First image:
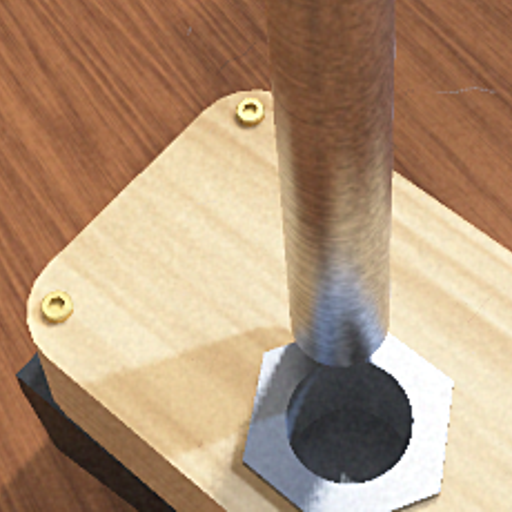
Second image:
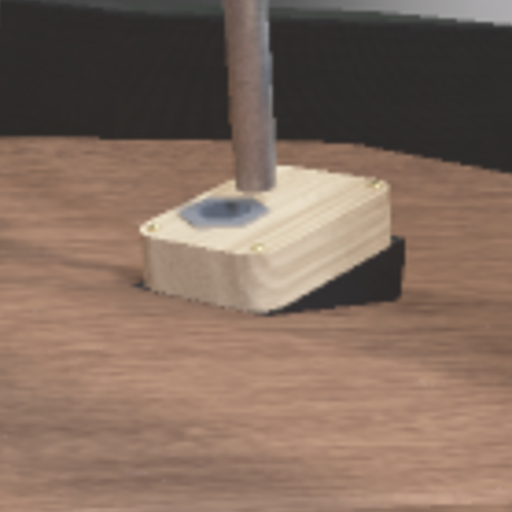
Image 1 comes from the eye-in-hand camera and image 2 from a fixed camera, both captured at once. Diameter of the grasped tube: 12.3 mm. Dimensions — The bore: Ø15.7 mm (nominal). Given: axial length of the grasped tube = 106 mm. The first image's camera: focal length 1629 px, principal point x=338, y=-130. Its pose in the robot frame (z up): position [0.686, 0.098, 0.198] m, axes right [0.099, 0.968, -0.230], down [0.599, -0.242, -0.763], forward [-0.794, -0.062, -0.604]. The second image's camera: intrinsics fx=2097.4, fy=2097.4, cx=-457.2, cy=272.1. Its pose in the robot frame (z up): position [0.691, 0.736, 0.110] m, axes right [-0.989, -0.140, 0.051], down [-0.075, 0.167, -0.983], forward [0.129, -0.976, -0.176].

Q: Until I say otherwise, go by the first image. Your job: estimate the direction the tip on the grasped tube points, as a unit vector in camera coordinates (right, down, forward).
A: [0.02, 0.66, 0.75]
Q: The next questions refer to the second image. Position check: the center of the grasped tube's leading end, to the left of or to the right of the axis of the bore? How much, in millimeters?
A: right, 10 mm
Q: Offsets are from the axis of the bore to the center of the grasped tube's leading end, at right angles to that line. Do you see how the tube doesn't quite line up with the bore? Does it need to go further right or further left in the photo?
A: It needs to go further left.
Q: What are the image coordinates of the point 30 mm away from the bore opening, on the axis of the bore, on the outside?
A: x=216, y=118
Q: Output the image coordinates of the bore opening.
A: x=223, y=210
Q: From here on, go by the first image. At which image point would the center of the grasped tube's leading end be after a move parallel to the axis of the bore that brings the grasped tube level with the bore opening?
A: x=340, y=342
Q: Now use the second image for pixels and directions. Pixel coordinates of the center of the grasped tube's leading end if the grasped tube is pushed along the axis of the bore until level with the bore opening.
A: x=257, y=206
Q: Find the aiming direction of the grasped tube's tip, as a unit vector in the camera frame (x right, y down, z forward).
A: [0.17, 0.93, 0.33]
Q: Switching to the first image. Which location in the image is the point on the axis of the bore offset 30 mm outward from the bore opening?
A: x=348, y=309
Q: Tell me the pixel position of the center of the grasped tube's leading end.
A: x=339, y=319
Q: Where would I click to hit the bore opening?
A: x=349, y=420
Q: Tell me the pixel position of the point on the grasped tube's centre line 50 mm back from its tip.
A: x=332, y=91
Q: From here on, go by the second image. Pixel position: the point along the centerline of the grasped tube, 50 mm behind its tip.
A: x=246, y=29
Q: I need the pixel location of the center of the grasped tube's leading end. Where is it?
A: x=256, y=186
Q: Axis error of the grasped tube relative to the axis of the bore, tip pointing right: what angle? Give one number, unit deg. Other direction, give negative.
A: -1
